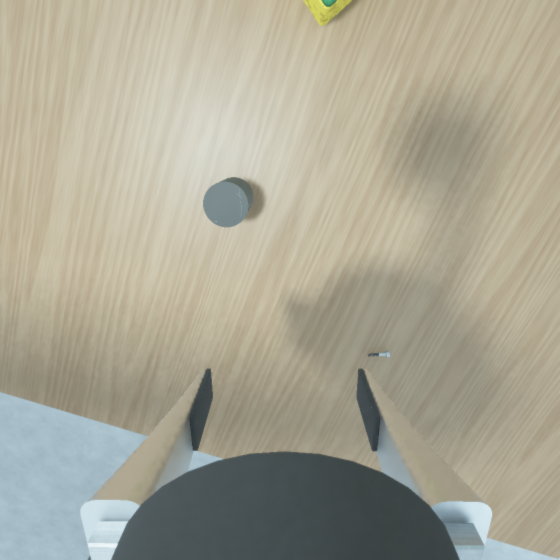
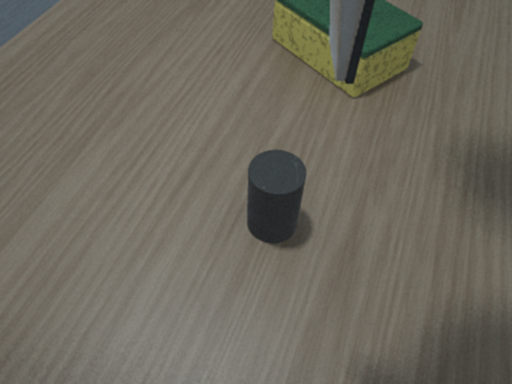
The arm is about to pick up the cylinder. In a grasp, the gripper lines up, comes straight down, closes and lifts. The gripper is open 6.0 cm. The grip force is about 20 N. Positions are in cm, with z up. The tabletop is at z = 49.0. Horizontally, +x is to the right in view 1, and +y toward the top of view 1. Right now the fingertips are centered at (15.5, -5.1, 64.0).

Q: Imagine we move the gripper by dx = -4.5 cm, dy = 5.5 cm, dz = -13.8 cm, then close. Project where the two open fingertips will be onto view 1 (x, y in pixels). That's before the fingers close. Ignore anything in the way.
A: (179, 203) and (263, 203)

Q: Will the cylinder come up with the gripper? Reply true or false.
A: true
